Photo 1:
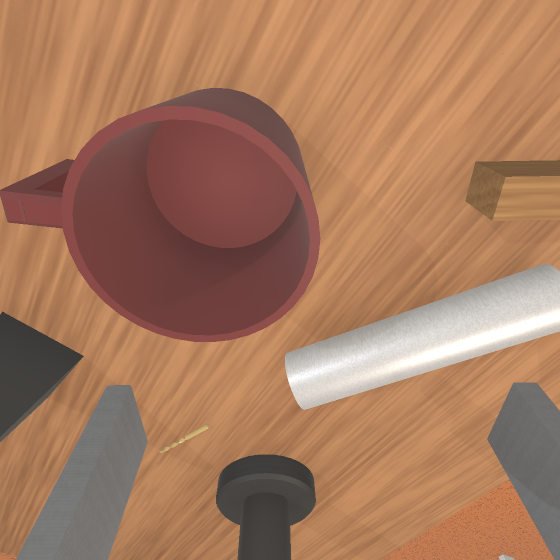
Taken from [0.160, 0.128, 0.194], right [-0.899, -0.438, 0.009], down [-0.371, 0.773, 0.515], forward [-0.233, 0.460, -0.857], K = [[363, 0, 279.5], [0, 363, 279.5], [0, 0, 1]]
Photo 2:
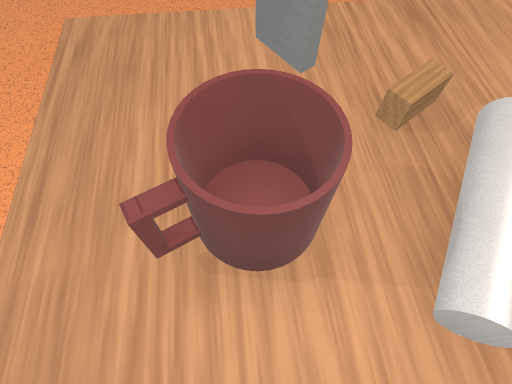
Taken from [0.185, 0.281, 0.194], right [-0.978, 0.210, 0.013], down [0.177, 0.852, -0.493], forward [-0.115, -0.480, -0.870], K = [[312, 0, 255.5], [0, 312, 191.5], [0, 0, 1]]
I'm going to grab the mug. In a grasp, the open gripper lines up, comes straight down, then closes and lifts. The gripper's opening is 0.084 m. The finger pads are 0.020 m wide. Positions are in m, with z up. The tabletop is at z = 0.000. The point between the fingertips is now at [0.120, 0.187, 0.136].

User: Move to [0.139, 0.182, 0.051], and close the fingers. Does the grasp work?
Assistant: Yes.
